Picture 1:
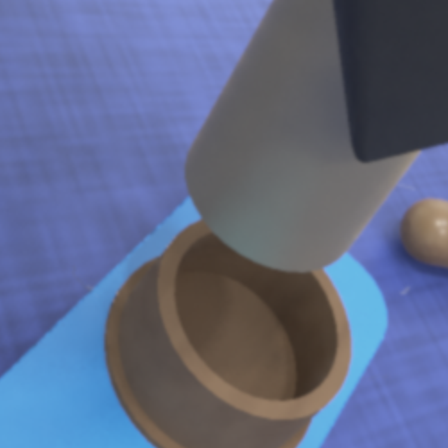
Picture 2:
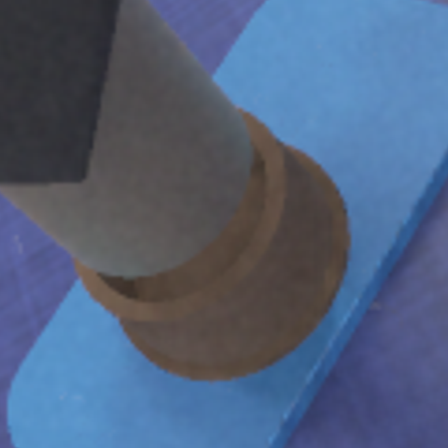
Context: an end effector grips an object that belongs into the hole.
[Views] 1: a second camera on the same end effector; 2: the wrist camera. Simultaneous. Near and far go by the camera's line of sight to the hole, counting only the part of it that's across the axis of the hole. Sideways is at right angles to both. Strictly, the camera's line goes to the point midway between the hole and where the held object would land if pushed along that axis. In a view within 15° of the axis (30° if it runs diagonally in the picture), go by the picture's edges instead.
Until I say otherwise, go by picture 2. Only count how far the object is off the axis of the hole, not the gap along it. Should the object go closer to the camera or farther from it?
Farther

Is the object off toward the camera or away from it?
toward

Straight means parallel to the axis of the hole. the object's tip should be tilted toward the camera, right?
yes
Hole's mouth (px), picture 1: (258, 309)
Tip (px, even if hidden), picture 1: (267, 199)
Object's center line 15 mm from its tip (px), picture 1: (306, 138)
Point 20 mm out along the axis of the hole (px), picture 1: (318, 245)
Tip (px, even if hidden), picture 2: (152, 179)
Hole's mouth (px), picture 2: (172, 205)
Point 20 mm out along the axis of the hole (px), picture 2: (101, 140)
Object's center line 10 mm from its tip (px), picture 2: (119, 145)
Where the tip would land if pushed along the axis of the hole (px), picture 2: (218, 240)
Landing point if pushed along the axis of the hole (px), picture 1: (215, 260)

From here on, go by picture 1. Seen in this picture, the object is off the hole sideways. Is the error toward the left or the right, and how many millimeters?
Toward the left, 11.1 mm

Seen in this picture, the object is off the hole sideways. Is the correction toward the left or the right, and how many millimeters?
Toward the right, 11.1 mm

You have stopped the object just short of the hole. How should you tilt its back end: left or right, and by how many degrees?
Right, 5.8°
